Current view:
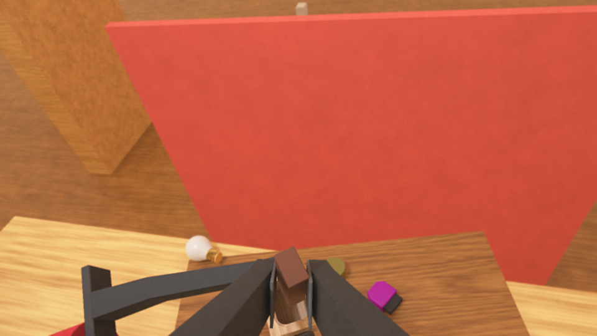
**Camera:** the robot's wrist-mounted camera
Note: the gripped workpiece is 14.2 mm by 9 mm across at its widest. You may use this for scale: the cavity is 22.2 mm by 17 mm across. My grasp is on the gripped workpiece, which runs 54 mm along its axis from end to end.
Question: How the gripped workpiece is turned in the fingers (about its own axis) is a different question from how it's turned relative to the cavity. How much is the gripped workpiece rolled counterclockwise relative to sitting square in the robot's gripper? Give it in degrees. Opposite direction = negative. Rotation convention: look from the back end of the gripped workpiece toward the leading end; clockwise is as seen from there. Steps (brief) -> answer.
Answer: Across its leading end, its midline runs from (283, 294) to (299, 286)
Square in the fingers, that would run from (282, 290) to (299, 290)
So it's rolled about 27° counterclockwise
Answer: +27
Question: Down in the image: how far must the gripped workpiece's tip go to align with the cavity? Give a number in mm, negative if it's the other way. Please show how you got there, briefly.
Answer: Leading end at (291, 290), cavity at (288, 299)
Gap along the axis ≈ 2.5 mm
Pushed straight in, it lands at (291, 291)
Its miss has a component of 7.8 px up in the image
Scale that way ≈ 2.01 px/mm
Offset = 7.8 / 2.01 = 3.9 mm
Answer: +3.9
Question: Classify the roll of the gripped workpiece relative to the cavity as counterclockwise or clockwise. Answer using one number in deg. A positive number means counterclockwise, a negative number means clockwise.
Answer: +9
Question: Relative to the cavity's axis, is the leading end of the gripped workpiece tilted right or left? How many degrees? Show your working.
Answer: Leading end at (291, 290)
50 mm back along its center line: (291, 268)
If it were straight, that would be at (291, 268)
The difference has a component of 0.0 px right
At about 2.5 px/mm, that's 0.0 / 2.5 = 0.0 mm
Its back end leans asin(0.0 / 50) = 0° that way
Answer: 0 degrees
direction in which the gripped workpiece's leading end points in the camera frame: [-0.02, 0.46, 0.89]
